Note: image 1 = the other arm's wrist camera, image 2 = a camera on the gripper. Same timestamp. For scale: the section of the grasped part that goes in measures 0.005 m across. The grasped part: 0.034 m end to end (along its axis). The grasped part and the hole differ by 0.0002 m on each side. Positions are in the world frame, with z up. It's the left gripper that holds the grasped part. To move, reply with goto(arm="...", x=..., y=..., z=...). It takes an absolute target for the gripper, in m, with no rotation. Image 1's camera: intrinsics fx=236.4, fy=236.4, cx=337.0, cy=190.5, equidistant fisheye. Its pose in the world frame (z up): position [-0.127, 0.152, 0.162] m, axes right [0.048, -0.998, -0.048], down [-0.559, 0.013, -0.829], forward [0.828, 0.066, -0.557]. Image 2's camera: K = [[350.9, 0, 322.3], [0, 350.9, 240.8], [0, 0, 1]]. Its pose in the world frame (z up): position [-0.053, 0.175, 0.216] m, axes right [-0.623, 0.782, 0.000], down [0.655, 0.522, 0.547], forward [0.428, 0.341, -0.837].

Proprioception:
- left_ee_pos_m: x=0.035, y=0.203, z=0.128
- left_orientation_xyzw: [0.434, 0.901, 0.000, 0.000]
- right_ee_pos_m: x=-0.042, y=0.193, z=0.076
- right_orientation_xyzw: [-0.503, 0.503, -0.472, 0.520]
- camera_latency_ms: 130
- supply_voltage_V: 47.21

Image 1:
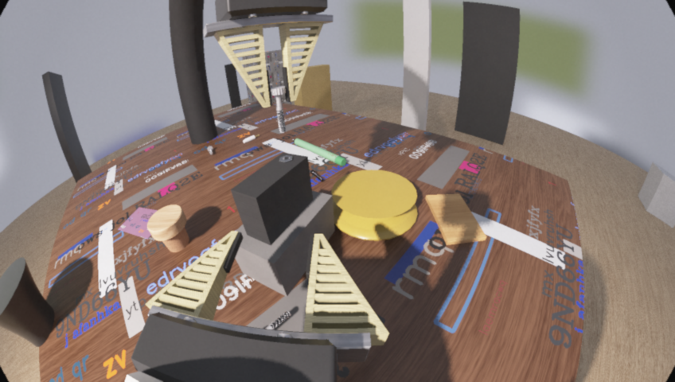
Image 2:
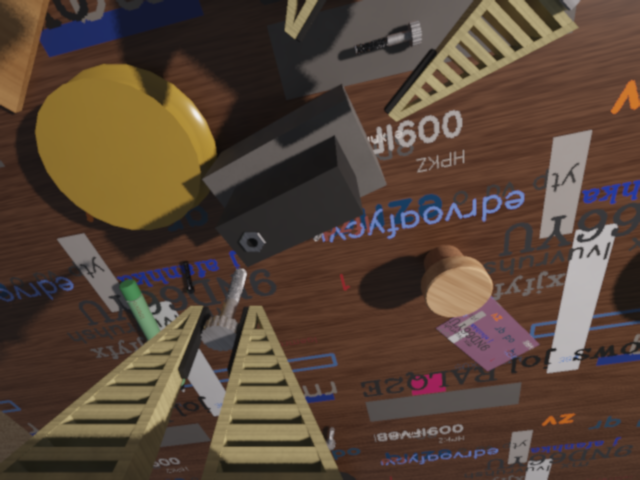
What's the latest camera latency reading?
130 ms
